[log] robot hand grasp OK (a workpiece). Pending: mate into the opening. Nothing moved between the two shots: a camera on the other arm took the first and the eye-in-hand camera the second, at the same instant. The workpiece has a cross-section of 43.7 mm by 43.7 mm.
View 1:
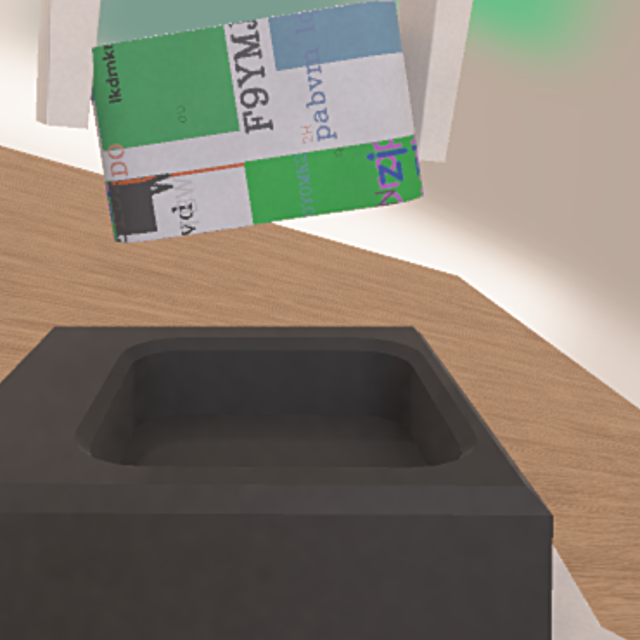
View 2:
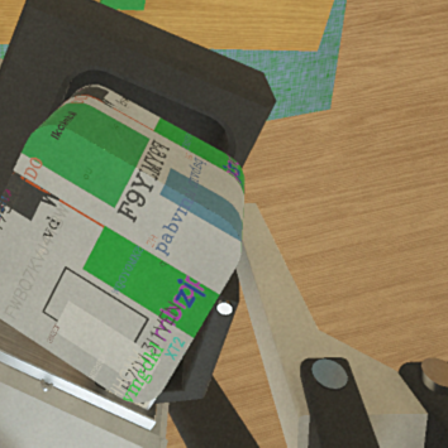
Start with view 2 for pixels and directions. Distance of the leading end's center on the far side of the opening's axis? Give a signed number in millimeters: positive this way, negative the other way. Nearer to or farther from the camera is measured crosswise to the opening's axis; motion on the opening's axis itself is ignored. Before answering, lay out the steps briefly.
View 2: leading end at (126, 198), opening at (124, 170)
View 1: leading end at (270, 203), opening at (272, 387)
Let g be the gap along the axis, d the offset away from view 2's camera, and s the offset to the right in view 2
s ≈ 1.7 mm
In view 2 it looks 6.2 mm out along the axis: 0.48 g + 0.87 d - 0.01 s = 6.2
In view 1 it looks 28.2 mm out along the axis: 0.94 g - 0.33 d + 0.08 s = 28.2
Solving: g = 27.1 mm, d = -7.8 mm
So: -7.8
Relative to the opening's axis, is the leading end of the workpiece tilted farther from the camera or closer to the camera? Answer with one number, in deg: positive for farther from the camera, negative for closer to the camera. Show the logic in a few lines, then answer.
Leading end at (126, 198)
20 mm back along its center line: (103, 246)
If it were straight, that would be at (116, 253)
The difference has a component of 3.4 px closer to the camera
At about 4.42 px/mm, that's 3.4 / 4.42 = 0.8 mm
Its tail end leans asin(0.8 / 20) = 2° that way, so its leading end points farther from the camera
So: 2
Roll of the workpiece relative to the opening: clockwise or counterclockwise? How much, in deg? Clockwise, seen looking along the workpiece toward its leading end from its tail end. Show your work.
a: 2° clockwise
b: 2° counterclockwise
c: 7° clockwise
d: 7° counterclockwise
Across its leading end, its midline runs from (46, 151) to (210, 248)
Matched to the opening, that would run from (45, 154) to (212, 245)
So it's rolled about 2° clockwise
So: a
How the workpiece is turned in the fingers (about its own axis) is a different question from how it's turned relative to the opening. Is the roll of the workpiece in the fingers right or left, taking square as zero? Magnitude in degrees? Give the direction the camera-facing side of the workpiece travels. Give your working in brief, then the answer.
Across its leading end, its midline runs from (46, 151) to (210, 248)
Square in the fingers, that would run from (39, 190) to (220, 207)
So it's rolled about 27° right
So: 27° right
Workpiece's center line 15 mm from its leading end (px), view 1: (256, 111)
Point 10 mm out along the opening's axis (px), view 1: (272, 322)
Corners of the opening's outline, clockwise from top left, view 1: (138, 340), (403, 340), (478, 460), (74, 459)
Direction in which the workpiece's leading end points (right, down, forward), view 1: [0.15, 0.99, 0.04]
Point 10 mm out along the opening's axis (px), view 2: (121, 188)
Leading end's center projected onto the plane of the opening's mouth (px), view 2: (134, 146)
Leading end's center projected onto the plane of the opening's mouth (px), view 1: (270, 369)
